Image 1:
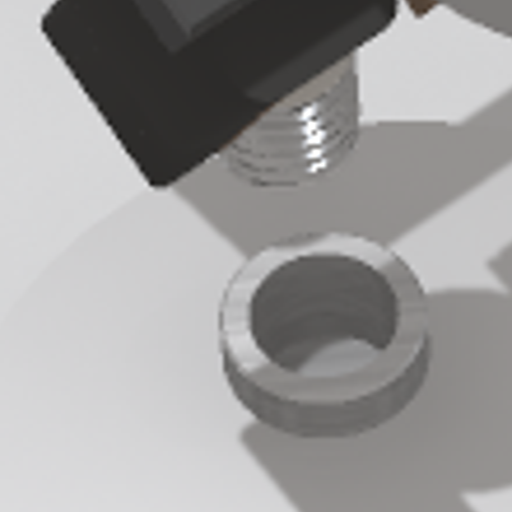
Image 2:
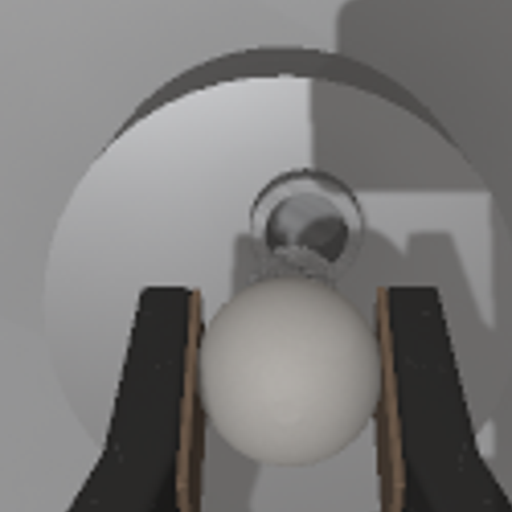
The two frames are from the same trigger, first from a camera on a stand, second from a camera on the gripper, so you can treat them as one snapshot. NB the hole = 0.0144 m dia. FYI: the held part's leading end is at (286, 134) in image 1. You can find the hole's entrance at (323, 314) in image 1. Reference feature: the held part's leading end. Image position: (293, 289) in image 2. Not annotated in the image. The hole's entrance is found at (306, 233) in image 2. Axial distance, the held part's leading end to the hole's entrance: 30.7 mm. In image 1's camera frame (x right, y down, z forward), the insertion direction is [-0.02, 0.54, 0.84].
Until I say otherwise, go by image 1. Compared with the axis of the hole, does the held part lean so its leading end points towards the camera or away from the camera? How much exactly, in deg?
away, 1.3°
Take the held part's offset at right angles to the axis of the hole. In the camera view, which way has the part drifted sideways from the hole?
To the left
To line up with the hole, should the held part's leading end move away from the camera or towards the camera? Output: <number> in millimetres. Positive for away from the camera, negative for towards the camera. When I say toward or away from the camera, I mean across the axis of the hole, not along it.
1
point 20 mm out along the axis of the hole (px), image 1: (314, 191)
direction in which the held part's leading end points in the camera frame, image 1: [-0.01, 0.52, 0.85]
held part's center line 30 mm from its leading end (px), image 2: (288, 375)
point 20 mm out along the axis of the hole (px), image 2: (308, 269)
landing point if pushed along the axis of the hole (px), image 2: (292, 231)
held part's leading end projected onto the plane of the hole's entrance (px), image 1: (301, 325)
